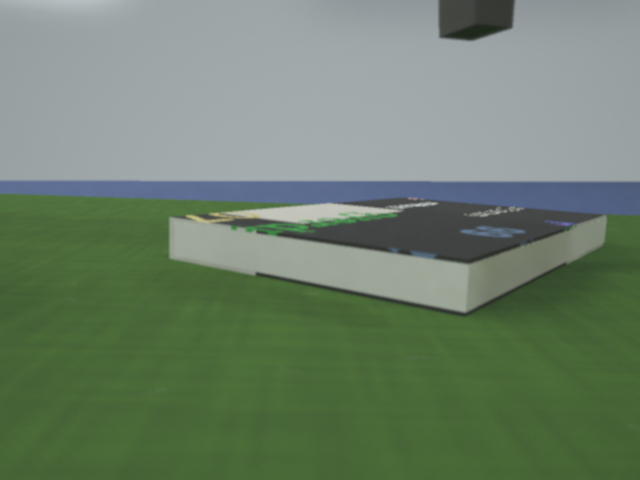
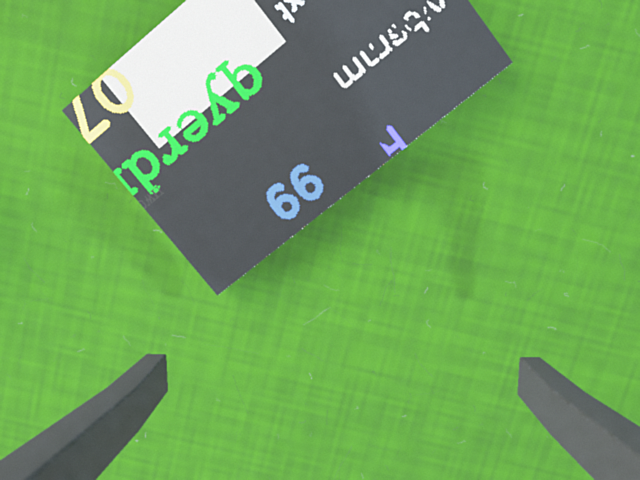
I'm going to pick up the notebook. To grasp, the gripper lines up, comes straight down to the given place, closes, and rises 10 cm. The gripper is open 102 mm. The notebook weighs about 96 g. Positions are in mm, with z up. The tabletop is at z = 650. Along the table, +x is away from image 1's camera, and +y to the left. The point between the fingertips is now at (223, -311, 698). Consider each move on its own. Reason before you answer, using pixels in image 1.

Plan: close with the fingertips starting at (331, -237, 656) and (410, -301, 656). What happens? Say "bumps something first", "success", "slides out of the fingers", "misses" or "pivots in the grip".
Open fingertips: (320, 216) and (449, 204)
Their height above the table: 6 mm
Way in: a finger hits the notebook at (332, 205).
Answer: bumps something first

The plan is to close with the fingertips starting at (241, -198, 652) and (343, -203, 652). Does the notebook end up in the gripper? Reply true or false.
Open fingertips: (138, 275) and (230, 221)
Their height above the table: 2 mm
Way in: clear.
The fingers overlap it by 9 mm from their tips.
They meet a corner or a slope.
That's too steep for friction to hold.
Answer: false
